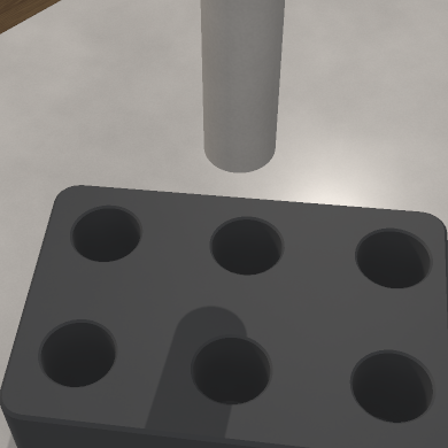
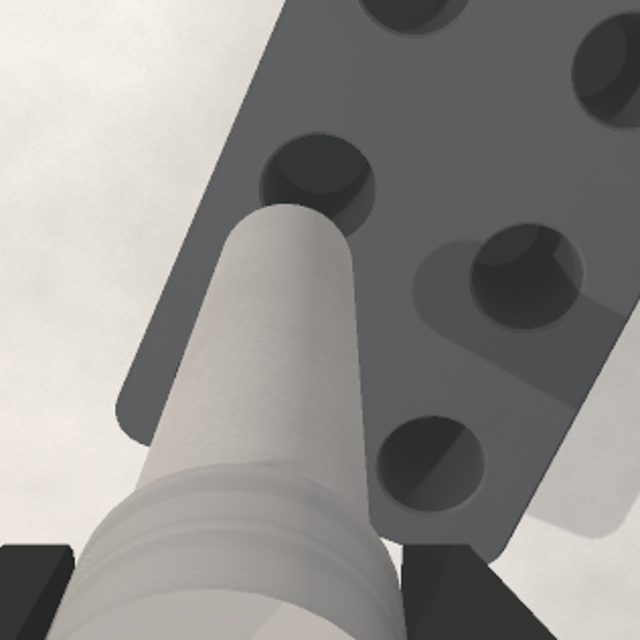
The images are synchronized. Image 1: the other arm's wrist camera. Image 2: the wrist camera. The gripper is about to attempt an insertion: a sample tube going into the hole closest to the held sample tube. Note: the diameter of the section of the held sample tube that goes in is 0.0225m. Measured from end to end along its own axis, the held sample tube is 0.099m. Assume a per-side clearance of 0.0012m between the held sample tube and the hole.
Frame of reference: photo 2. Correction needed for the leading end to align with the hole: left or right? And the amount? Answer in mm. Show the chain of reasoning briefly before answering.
Leading end at [286, 265], hole at [319, 190]
Gap along the axis ≈ 44.0 mm
Pushed straight in, it lands at [296, 198]
Its miss has a component of 23.3 px left
Scale that way ≈ 4.59 px/mm
Offset = 23.3 / 4.59 = 5.1 mm
=> Right, 5.1 mm
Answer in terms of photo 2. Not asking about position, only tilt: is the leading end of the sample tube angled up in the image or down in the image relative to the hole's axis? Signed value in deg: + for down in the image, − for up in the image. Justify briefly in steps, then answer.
Leading end at [286, 265]
50 mm back along its center line: [266, 406]
If it were straight, that would be at [266, 406]
The difference has a component of 0.0 px down in the image
At about 7.76 px/mm, that's 0.0 / 7.76 = 0.0 mm
Its tail end leans asin(0.0 / 50) = 0° that way
=> 0
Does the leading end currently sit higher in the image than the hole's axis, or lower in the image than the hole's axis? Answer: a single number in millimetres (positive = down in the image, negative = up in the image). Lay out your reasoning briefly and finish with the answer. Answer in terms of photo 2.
Leading end at [286, 265], hole at [319, 190]
Gap along the axis ≈ 44.0 mm
Pushed straight in, it lands at [296, 198]
Its miss has a component of 7.7 px down in the image
Scale that way ≈ 4.43 px/mm
Offset = 7.7 / 4.43 = 1.7 mm
=> 1.7
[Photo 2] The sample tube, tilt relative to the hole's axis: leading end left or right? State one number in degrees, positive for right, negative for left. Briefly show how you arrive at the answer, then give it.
Leading end at [286, 265]
50 mm back along its center line: [266, 406]
If it were straight, that would be at [266, 406]
The difference has a component of 0.0 px right
At about 8.47 px/mm, that's 0.0 / 8.47 = 0.0 mm
Its tail end leans asin(0.0 / 50) = 0° that way
=> 0
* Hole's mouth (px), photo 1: [246, 245]
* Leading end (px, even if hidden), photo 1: [239, 148]
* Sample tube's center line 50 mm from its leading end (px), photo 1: [242, 20]
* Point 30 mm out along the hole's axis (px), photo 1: [248, 188]
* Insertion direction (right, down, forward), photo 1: [0.06, 0.59, 0.81]
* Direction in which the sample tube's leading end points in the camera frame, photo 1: [0.06, 0.59, 0.81]
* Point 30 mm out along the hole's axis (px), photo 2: [317, 231]
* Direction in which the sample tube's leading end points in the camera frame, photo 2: [0.00, -0.21, 0.98]
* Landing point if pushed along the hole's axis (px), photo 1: [237, 235]
